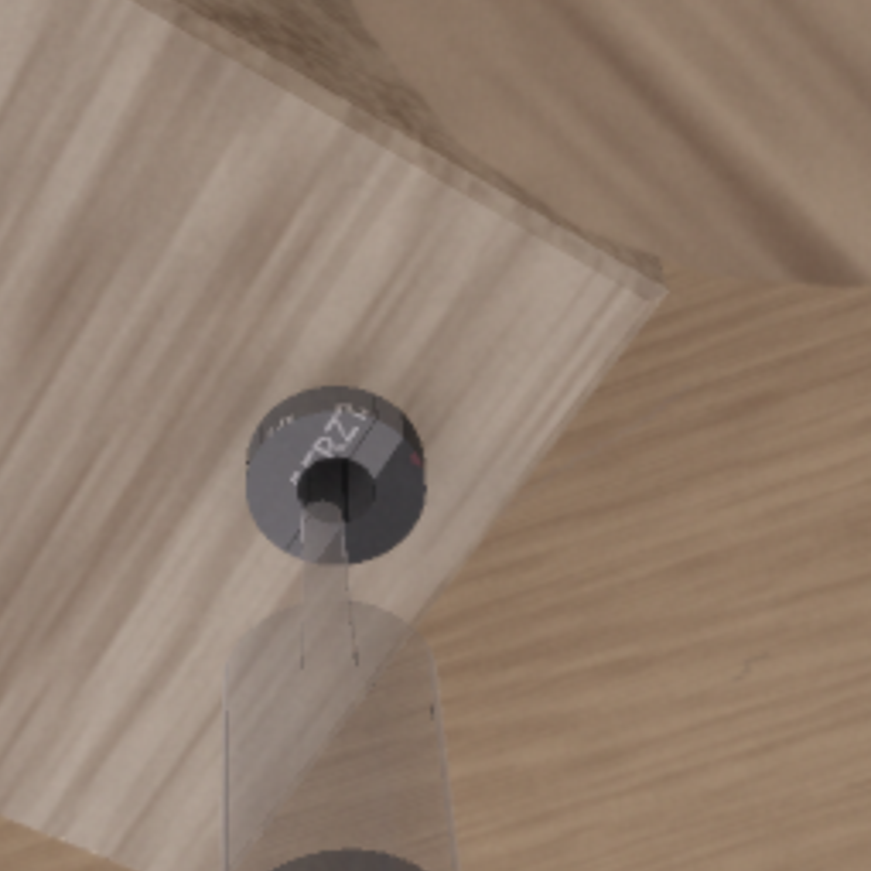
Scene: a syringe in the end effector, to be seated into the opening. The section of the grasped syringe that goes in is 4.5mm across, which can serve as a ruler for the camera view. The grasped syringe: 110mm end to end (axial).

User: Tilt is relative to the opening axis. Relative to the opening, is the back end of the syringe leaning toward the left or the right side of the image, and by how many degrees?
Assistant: Toward the right side, 1.7 degrees
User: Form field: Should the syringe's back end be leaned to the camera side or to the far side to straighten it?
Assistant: The back end should be leaned 3.5° to the camera side.
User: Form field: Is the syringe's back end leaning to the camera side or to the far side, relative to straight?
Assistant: The back end leans 3.5° to the far side.
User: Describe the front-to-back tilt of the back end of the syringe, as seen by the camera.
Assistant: Leaning away from the camera
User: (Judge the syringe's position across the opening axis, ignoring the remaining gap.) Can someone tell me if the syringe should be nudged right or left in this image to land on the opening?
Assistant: It should be nudged right.
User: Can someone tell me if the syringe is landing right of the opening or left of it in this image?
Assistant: It's landing left of it.
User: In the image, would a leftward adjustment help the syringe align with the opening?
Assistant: No
